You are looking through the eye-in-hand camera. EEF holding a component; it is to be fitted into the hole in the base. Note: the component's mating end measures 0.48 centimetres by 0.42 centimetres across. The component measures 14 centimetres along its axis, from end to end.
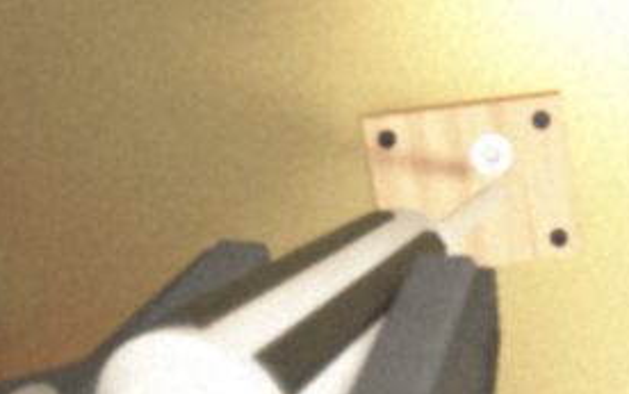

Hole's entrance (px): (490, 154)
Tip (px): (496, 190)
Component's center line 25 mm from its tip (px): (475, 207)
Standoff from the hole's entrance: 22.6 mm
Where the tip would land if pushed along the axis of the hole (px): (503, 163)

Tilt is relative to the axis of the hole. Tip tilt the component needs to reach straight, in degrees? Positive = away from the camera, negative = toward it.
-7.6°

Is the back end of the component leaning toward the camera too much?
Yes

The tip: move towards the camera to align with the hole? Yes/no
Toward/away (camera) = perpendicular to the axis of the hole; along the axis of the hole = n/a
Yes

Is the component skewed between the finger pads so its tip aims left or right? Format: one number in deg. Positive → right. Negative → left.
0.0

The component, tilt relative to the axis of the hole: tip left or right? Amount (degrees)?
7.4° right

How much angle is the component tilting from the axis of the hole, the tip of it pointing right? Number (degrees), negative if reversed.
7.4

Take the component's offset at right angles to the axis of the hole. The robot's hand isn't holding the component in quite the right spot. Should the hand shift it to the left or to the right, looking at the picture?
It should shift it to the left.

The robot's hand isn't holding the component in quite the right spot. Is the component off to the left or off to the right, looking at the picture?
It's off to the right.

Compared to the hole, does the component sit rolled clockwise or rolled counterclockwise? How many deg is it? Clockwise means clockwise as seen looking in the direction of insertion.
Can't tell exactly from this view: somewhere between 19.0° clockwise and 10.0° counterclockwise. A closer look or another angle would help.
